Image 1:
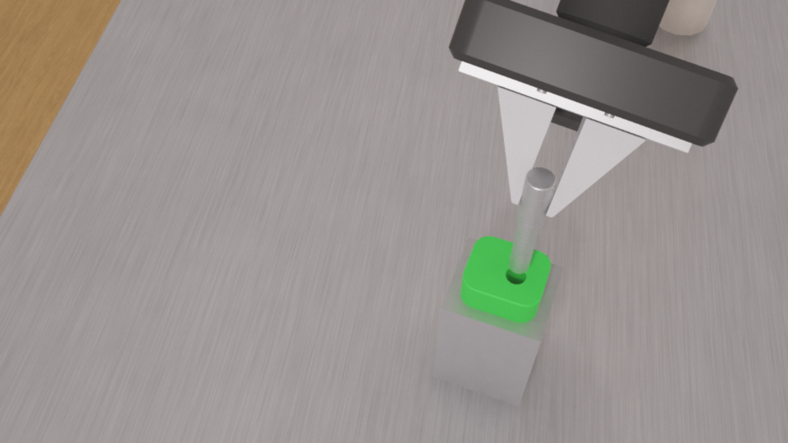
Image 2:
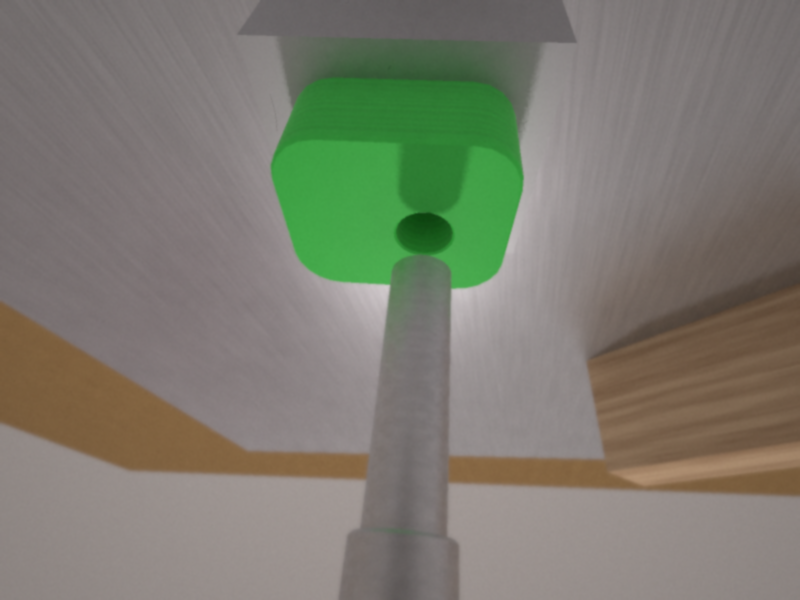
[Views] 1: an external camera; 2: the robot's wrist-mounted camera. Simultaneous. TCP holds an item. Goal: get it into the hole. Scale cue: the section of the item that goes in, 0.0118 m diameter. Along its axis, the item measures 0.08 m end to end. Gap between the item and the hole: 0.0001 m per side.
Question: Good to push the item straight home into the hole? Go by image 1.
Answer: Yes. It's lined up and straight, so guide it straight in.
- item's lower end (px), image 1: [518, 265]
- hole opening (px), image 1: [516, 275]
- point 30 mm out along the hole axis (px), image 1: [523, 246]
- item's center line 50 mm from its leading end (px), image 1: [531, 214]
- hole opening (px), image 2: [424, 235]
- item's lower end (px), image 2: [421, 274]
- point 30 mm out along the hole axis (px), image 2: [415, 362]
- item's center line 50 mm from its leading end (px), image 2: [400, 578]
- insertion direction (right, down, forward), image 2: [0.08, -0.81, 0.58]
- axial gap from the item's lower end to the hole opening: 11 mm
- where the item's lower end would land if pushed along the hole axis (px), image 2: [424, 234]
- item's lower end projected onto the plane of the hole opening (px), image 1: [516, 275]
